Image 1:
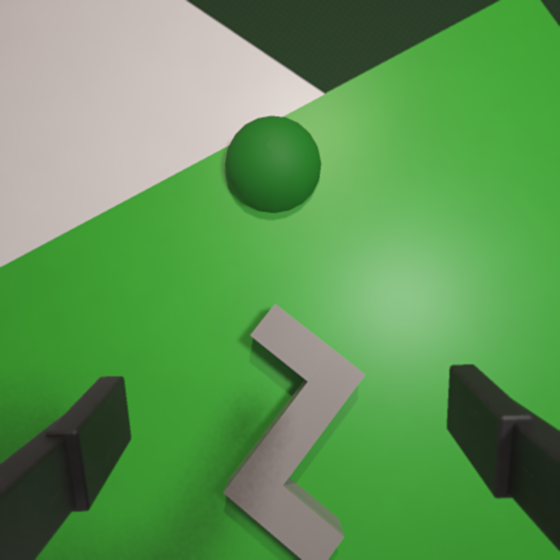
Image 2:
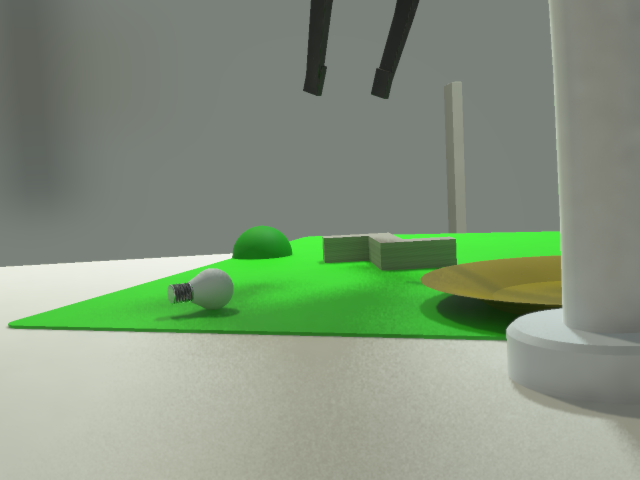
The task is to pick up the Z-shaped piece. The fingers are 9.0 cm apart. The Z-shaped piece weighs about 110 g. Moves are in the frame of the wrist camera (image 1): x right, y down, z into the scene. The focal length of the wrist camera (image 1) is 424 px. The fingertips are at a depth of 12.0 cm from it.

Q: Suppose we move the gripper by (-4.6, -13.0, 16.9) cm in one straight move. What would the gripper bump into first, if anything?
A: The dome
